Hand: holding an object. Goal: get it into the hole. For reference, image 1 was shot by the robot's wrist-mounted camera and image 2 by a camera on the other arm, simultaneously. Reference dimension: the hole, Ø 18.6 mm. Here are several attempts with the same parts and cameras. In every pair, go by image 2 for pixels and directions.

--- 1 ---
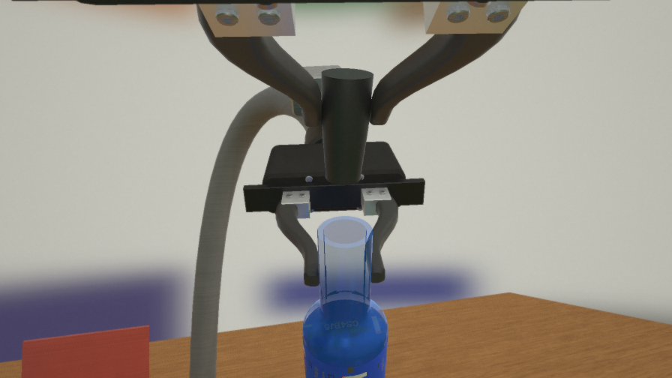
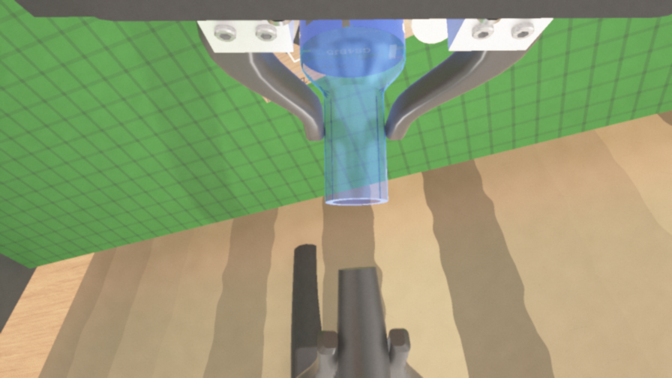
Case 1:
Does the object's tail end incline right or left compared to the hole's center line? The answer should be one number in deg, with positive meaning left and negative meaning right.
-2

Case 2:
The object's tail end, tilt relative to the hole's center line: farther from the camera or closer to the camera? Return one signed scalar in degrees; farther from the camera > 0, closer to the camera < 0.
0

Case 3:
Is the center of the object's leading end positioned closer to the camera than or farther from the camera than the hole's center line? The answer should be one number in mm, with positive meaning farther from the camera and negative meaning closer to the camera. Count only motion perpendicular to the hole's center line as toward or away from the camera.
-2.2

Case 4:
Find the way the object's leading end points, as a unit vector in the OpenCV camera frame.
[-0.06, -0.99, 0.16]

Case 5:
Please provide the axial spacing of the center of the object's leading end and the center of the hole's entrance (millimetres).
24.8

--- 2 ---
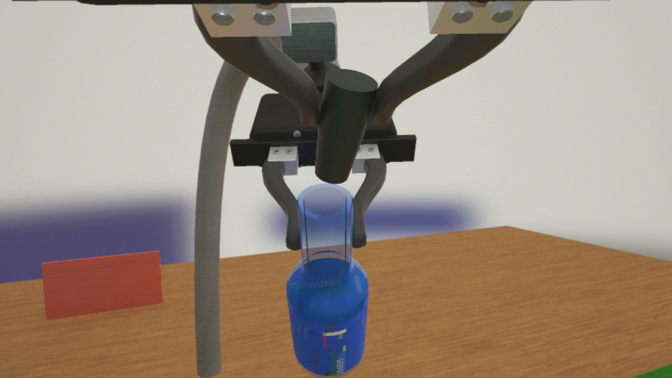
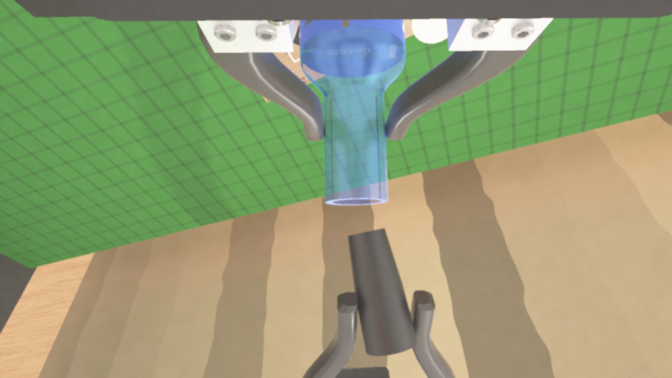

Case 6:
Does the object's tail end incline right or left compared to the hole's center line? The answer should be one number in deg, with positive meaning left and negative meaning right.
-11

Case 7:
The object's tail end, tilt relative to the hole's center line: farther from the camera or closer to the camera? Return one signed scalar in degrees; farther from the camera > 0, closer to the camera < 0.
1

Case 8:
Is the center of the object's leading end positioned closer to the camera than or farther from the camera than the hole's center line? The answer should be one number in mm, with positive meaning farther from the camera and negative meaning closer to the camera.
-3.1

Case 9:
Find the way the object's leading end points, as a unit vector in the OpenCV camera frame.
[-0.21, -0.97, 0.14]

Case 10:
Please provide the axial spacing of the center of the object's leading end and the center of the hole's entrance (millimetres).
11.7

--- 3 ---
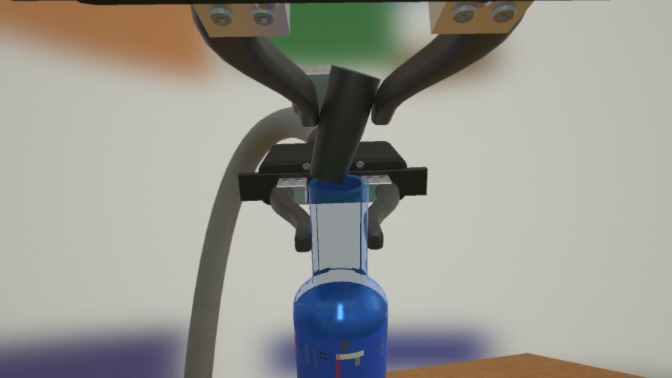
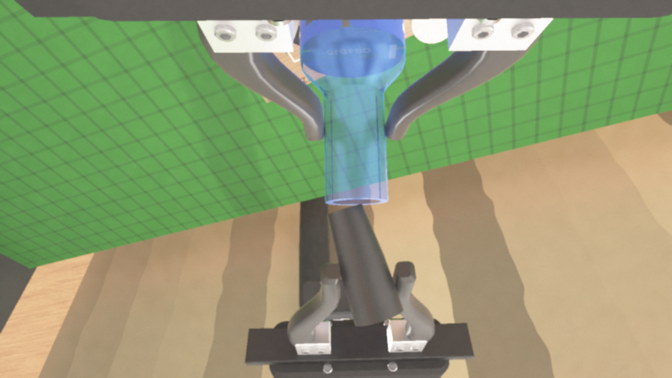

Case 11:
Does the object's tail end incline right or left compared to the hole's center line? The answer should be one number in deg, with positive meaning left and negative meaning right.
-16

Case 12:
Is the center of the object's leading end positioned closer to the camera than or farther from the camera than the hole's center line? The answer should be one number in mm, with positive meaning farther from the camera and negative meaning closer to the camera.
0.2

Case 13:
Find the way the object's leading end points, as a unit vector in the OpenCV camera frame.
[-0.31, -0.94, 0.15]

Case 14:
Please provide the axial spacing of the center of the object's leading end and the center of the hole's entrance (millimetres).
2.9

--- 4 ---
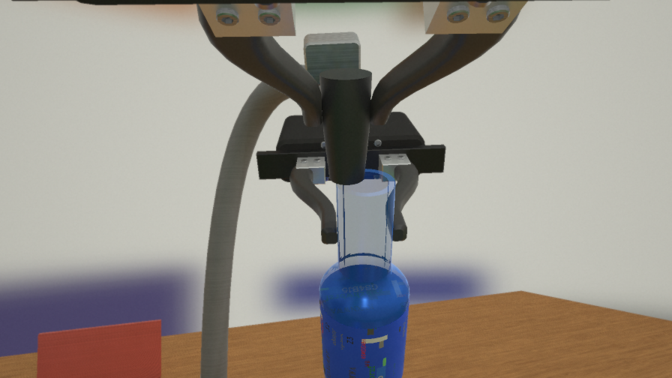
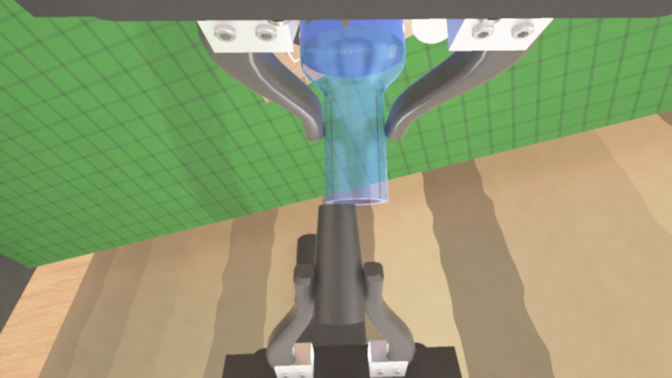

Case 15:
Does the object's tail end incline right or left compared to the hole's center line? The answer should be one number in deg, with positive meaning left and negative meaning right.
0

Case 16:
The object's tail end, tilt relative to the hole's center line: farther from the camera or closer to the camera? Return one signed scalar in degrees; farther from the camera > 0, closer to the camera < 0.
0

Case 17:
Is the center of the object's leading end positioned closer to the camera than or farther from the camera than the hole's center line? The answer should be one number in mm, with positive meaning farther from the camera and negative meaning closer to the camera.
-2.2

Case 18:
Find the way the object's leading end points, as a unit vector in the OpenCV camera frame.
[-0.02, -0.99, 0.15]

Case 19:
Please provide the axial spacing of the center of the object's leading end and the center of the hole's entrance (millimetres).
1.4

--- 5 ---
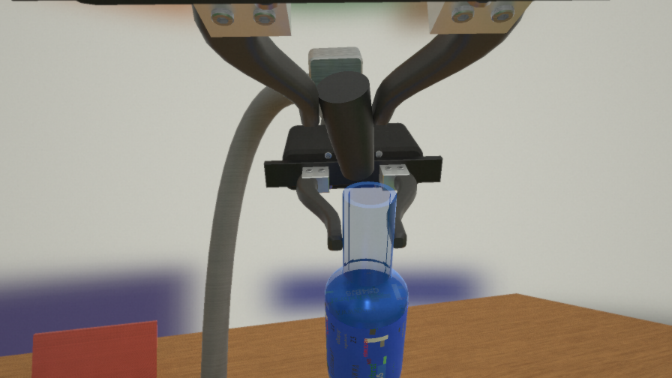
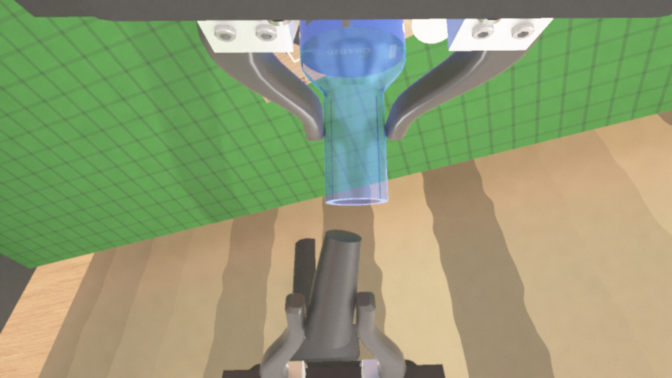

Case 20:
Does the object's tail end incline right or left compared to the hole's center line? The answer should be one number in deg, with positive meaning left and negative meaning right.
11

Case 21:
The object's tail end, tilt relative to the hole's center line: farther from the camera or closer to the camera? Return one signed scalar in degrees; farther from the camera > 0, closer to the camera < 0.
20

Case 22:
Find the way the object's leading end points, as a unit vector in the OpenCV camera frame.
[0.15, -0.97, -0.19]

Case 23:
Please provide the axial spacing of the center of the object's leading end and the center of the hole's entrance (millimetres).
12.8
